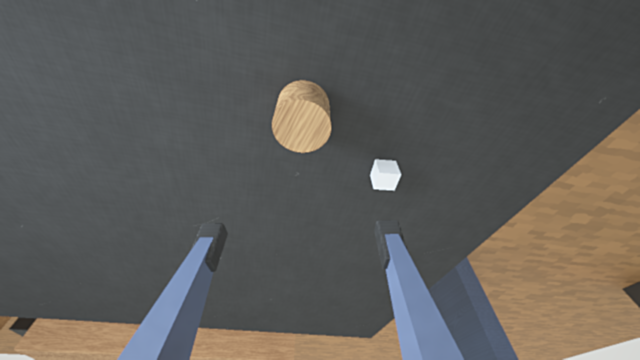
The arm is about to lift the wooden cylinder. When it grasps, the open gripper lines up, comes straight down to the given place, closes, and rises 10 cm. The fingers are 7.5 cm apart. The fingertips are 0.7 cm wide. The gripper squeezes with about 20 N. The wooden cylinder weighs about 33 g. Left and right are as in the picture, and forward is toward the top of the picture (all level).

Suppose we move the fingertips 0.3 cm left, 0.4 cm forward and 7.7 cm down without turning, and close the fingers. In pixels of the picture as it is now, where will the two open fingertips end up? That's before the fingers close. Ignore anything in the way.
(250, 139) and (353, 137)

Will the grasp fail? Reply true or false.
true
